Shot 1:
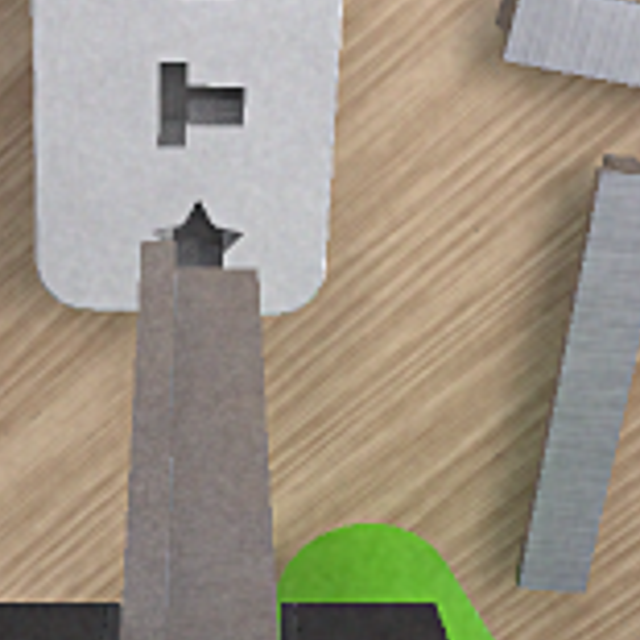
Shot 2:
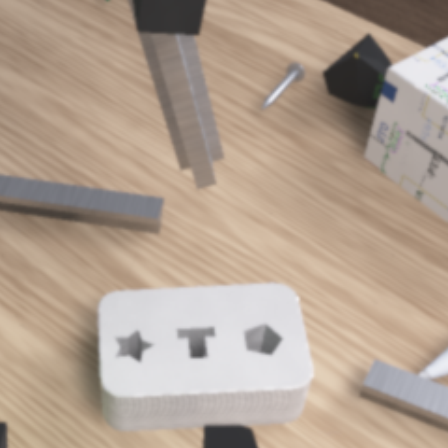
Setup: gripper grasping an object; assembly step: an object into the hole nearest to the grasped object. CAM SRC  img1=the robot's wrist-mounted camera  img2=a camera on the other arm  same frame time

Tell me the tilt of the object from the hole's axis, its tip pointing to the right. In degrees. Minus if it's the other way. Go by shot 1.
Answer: 0

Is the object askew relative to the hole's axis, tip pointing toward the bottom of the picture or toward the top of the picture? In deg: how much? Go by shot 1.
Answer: 15 degrees up

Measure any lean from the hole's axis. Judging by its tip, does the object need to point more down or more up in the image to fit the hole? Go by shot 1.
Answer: down

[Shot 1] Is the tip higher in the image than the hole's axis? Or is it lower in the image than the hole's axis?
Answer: lower

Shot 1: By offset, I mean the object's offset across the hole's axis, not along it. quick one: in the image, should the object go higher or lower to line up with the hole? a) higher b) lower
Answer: a

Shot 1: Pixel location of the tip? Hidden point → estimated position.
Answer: (200, 289)

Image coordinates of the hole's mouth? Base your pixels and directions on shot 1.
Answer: (201, 106)

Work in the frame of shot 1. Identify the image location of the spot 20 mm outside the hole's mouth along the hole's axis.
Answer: (201, 136)

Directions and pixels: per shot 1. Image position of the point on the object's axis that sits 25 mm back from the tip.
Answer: (200, 432)

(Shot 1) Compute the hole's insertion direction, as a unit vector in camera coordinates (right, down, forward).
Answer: [0.00, -0.40, 0.92]

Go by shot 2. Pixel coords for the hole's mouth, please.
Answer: (197, 342)

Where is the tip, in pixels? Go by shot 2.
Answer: (203, 171)

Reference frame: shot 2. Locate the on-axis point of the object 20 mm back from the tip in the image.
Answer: (188, 116)

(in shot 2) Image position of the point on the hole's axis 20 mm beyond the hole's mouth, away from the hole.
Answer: (200, 307)

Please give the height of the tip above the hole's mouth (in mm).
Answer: 80.7

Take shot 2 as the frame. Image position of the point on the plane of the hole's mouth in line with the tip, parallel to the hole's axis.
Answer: (191, 342)

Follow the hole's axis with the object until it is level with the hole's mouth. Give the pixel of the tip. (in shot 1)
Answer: (200, 119)
